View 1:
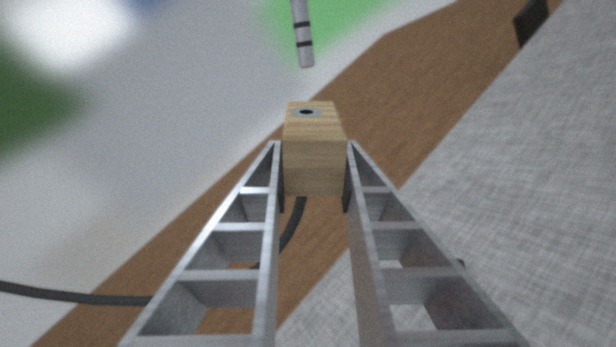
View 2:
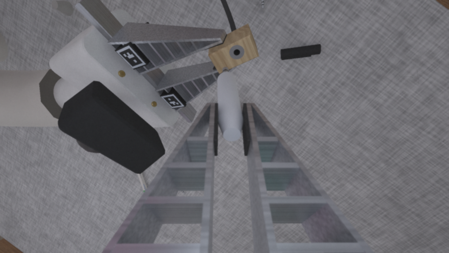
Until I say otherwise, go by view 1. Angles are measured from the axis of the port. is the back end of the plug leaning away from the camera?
yes
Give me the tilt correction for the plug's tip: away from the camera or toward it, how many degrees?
Away from the camera, 6°
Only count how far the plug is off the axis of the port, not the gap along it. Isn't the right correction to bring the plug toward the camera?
No
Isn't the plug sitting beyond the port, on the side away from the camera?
No
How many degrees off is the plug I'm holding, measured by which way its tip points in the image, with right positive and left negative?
9°
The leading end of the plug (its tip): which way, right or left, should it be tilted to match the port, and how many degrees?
Left, 9°
